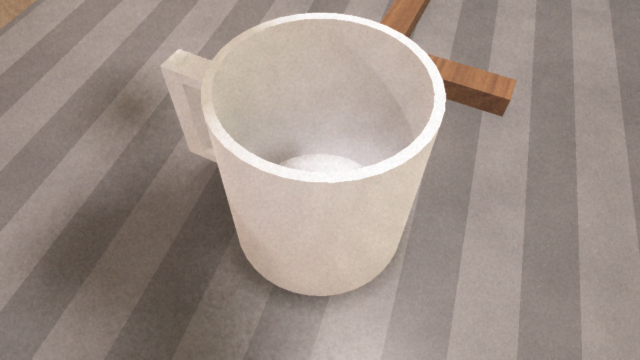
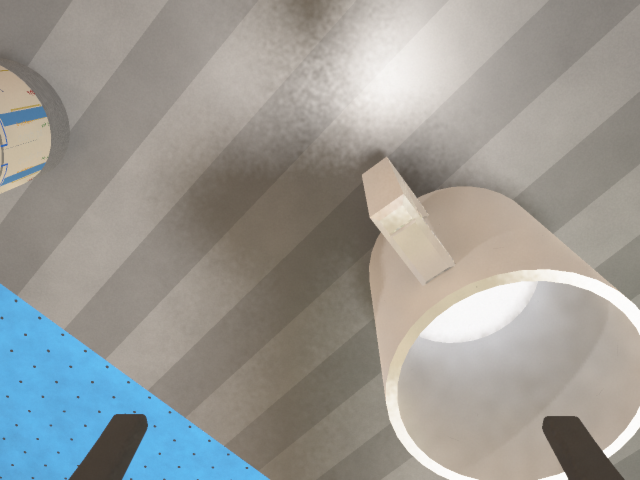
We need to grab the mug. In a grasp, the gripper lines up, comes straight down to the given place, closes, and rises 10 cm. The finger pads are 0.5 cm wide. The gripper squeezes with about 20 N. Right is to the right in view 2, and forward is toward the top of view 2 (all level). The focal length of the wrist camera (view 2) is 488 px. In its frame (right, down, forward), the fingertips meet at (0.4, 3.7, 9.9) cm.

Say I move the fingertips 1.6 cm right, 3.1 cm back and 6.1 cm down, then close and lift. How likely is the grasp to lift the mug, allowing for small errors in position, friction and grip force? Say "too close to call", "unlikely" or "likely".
likely

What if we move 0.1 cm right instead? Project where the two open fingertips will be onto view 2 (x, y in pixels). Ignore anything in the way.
(154, 421) and (550, 423)
